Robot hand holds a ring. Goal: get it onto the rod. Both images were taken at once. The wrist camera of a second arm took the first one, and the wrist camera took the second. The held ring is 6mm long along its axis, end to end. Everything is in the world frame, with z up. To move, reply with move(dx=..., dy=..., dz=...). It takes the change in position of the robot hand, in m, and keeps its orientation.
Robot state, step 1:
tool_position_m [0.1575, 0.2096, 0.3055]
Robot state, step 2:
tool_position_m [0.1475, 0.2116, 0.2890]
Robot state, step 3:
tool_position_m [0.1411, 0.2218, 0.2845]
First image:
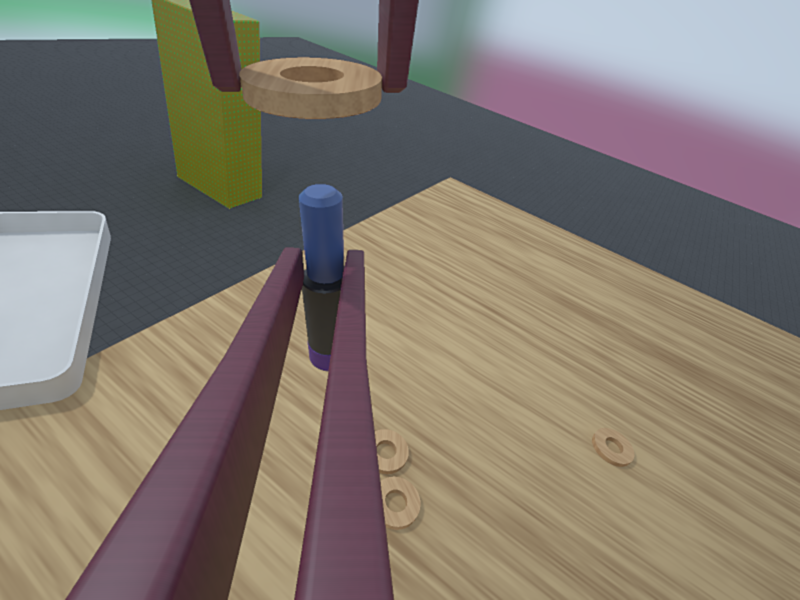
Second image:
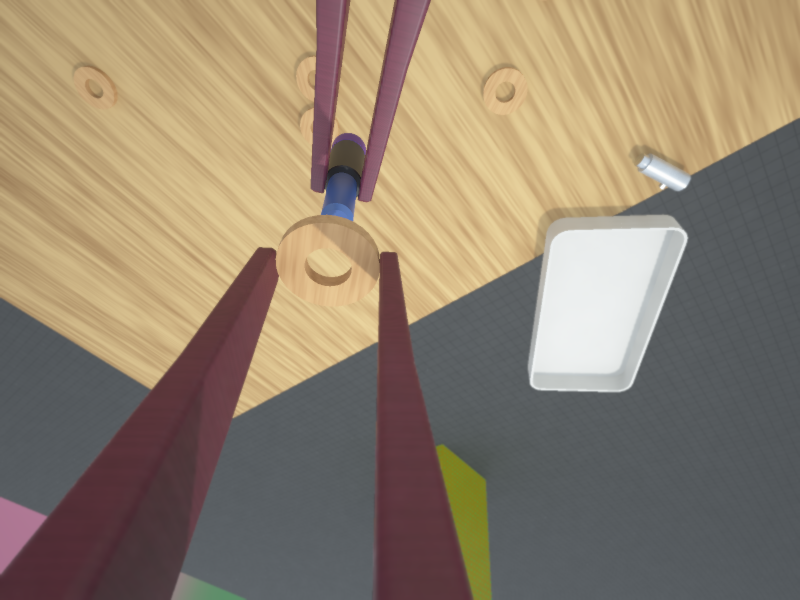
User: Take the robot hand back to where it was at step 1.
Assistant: move(dx=0.0164, dy=-0.0122, dz=0.0210)
